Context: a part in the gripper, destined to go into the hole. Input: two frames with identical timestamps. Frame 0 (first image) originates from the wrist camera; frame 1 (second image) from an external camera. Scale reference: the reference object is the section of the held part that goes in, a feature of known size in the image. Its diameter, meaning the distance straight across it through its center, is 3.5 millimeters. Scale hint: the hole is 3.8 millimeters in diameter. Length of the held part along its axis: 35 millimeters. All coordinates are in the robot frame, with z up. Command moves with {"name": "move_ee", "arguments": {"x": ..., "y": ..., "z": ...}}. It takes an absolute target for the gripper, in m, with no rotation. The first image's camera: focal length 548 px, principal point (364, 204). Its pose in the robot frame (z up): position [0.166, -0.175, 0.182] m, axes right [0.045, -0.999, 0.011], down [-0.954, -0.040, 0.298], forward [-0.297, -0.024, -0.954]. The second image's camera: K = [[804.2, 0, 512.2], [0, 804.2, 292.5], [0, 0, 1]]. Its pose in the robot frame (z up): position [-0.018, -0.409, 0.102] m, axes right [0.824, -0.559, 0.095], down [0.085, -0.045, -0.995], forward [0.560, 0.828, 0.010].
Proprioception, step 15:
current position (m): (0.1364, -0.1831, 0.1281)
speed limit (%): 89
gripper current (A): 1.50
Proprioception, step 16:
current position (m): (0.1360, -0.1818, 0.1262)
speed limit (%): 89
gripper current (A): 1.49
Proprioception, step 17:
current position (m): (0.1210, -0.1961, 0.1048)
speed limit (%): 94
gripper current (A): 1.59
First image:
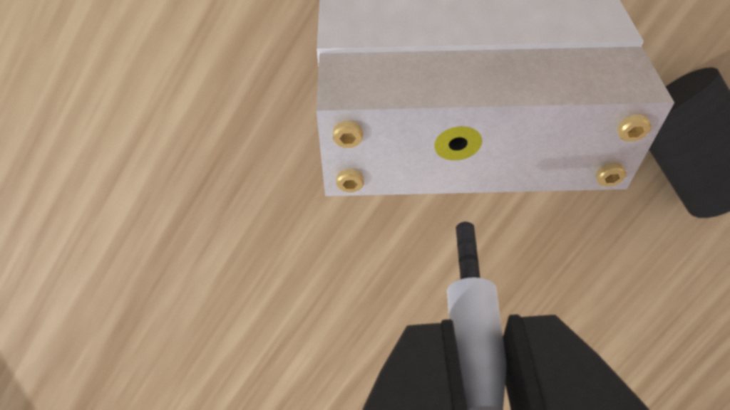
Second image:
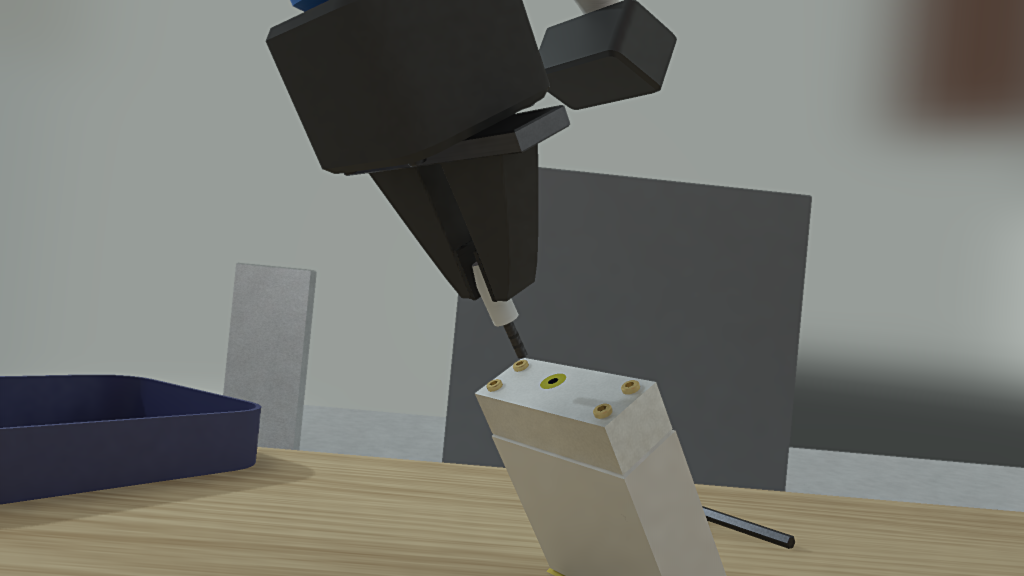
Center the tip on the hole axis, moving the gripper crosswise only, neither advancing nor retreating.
{"name": "move_ee", "arguments": {"x": 0.1272, "y": -0.1954, "z": 0.1089}}
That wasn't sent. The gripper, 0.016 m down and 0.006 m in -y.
{"name": "move_ee", "arguments": {"x": 0.1210, "y": -0.2021, "z": 0.0888}}
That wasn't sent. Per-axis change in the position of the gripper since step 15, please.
(-0.0154, -0.0130, -0.0233)
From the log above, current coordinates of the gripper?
(0.1210, -0.1961, 0.1048)
